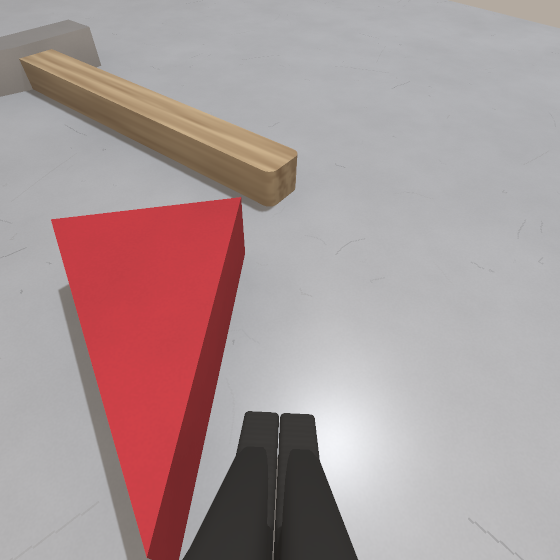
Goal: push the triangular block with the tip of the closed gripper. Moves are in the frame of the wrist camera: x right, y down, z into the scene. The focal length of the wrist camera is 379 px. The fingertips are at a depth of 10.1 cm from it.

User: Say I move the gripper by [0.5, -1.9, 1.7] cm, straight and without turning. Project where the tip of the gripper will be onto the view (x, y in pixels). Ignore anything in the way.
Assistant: [295, 345]

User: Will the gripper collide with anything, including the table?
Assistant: No.

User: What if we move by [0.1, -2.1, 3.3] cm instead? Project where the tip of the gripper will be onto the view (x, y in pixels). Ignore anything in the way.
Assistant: [281, 332]
